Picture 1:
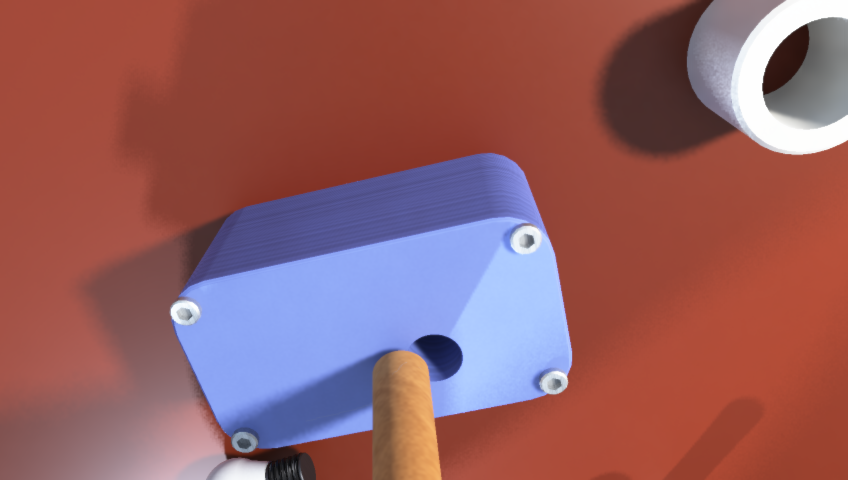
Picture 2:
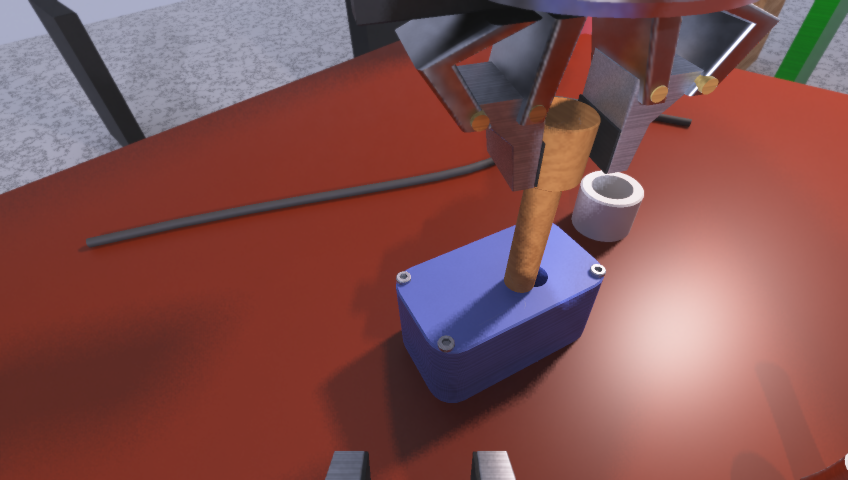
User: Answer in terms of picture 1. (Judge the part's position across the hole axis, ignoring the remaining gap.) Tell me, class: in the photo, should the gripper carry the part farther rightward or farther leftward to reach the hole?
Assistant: It should carry it farther rightward.

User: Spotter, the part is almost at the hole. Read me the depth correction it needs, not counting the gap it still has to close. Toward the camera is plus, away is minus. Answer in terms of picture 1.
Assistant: +3.0 mm

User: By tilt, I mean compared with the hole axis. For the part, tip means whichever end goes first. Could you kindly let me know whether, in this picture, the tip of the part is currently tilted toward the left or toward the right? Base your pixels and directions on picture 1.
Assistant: The tip is tilted toward the left.

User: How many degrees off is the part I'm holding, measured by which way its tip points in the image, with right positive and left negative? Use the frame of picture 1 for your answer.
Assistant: -3.6°

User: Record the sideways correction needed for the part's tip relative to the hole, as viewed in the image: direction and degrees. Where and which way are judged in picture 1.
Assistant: Right, 3.6°
